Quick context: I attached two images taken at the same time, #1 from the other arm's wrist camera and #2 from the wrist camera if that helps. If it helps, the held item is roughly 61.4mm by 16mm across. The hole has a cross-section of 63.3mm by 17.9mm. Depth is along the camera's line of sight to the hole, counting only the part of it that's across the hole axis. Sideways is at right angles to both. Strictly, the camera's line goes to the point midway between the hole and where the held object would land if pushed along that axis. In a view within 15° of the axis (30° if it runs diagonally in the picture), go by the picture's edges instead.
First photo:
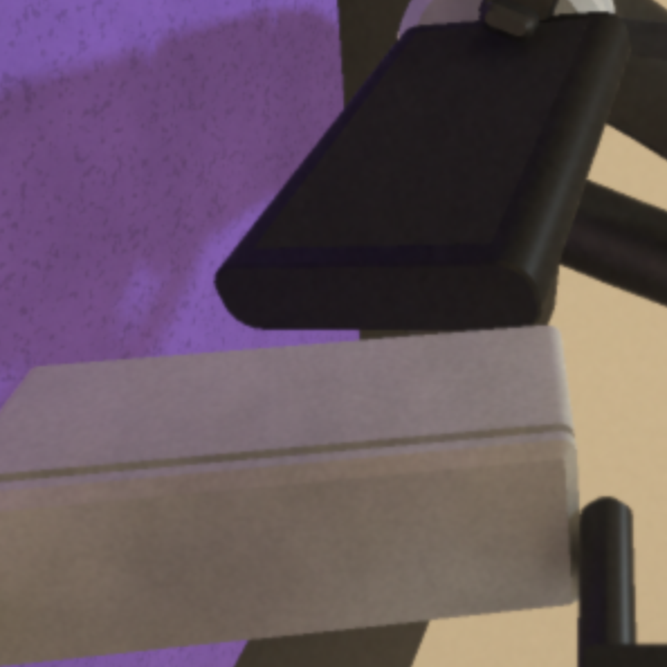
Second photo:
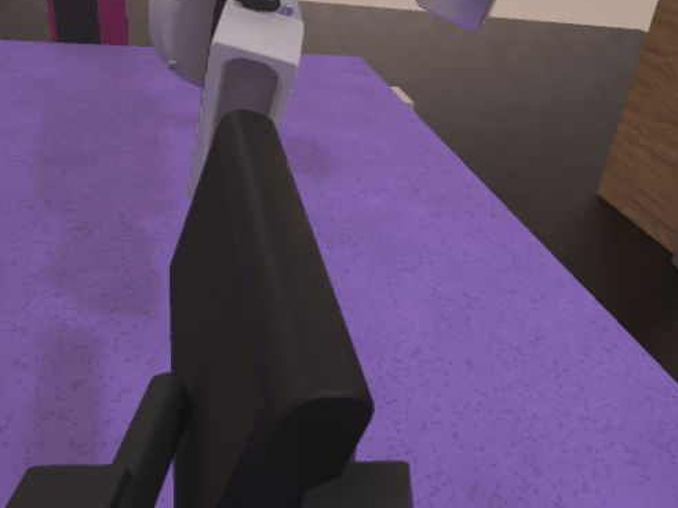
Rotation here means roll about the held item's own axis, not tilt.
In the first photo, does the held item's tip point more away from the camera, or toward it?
toward

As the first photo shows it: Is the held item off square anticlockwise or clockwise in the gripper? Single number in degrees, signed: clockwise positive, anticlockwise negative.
-29

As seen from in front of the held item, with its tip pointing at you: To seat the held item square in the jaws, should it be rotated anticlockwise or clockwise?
clockwise
